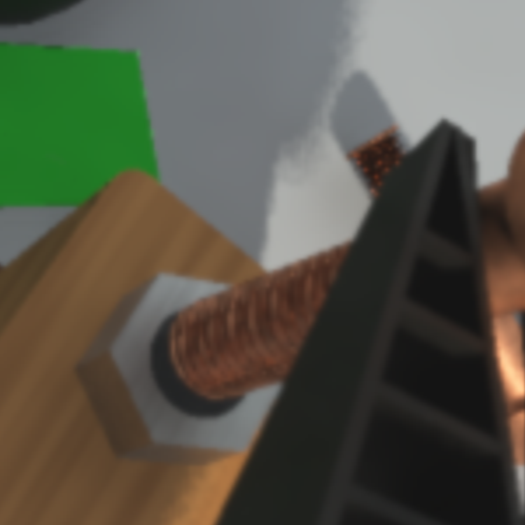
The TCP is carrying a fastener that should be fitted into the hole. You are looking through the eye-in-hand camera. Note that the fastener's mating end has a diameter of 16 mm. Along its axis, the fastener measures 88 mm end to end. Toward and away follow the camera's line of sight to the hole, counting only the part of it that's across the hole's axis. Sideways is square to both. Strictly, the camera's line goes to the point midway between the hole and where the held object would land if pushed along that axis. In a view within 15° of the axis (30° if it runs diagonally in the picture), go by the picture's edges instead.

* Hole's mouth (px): (202, 362)
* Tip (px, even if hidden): (211, 349)
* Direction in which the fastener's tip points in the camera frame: [-0.65, 0.23, 0.72]
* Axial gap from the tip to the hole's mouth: 1 mm
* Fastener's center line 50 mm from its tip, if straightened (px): (399, 256)
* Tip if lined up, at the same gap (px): (205, 360)
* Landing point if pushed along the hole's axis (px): (208, 351)
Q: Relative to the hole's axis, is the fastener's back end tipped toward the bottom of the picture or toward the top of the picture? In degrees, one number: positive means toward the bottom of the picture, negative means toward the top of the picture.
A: 4
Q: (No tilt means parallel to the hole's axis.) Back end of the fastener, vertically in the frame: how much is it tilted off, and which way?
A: 4°, down
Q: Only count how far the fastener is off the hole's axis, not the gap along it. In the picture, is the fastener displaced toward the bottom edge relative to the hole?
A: No
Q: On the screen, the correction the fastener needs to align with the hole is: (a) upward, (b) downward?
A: (b) downward
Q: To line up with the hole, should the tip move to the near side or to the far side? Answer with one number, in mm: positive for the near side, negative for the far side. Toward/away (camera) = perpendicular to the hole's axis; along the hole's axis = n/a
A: 2
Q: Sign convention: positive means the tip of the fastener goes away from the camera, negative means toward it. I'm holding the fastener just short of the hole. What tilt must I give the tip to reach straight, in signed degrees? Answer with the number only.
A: 4
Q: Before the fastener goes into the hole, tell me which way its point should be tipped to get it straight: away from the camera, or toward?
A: Away
